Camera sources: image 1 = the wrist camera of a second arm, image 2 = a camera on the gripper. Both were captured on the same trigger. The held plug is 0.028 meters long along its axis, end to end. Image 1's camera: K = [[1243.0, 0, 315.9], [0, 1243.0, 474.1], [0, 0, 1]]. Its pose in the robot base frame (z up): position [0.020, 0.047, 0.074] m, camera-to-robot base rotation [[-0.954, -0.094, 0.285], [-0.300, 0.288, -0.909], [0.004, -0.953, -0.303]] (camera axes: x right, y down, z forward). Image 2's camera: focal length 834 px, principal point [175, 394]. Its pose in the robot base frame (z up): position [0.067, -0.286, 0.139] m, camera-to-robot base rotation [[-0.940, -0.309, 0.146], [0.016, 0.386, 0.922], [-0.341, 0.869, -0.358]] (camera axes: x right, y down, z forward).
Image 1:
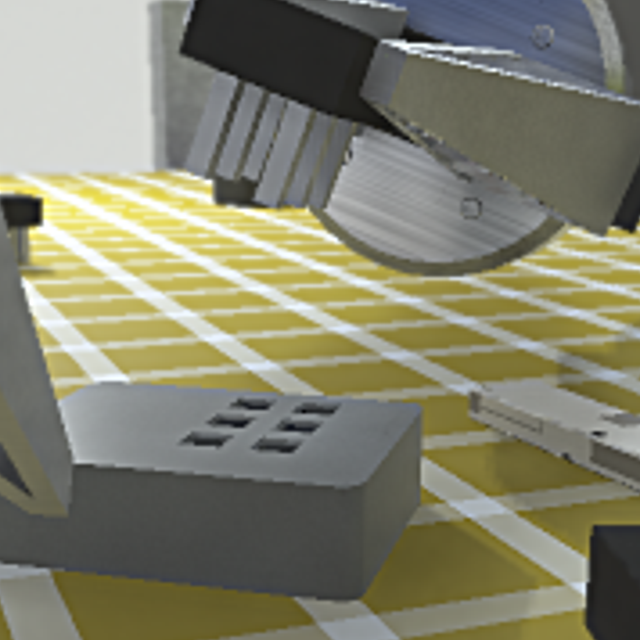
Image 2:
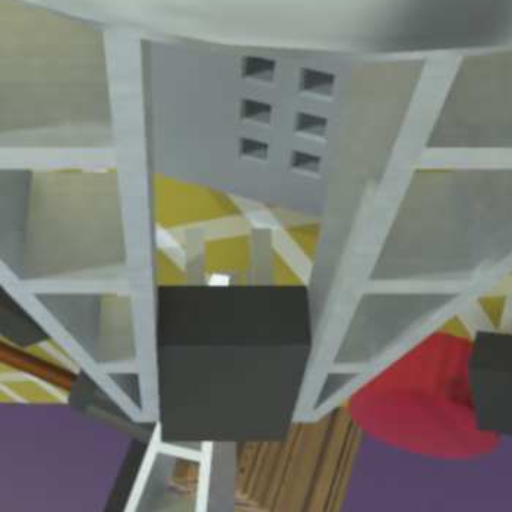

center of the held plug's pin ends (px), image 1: [258, 190]
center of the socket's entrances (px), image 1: [263, 423]
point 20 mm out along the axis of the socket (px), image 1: [262, 306]
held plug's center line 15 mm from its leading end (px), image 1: [291, 99]
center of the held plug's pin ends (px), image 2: [224, 273]
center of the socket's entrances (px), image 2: [283, 120]
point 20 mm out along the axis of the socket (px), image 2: [254, 194]
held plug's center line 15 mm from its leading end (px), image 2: [226, 339]
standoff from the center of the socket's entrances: 38.9 mm
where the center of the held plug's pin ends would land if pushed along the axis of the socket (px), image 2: [282, 124]
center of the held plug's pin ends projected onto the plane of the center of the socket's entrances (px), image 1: [261, 425]
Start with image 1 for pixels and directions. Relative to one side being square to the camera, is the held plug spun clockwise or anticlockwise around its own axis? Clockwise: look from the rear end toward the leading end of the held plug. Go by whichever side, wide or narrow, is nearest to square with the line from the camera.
clockwise
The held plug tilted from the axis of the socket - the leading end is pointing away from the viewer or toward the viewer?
away
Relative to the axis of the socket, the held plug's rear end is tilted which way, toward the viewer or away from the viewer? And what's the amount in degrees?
2° toward
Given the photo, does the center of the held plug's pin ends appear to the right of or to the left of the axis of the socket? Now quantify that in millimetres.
0.5 mm left
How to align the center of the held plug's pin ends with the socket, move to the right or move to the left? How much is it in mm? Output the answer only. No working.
0.5 mm right
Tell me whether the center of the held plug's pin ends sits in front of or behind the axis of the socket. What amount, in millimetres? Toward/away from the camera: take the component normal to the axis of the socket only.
1.0 mm in front
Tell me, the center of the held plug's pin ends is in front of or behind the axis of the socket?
in front
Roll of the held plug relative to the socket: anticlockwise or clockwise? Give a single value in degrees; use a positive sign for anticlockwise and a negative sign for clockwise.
-2
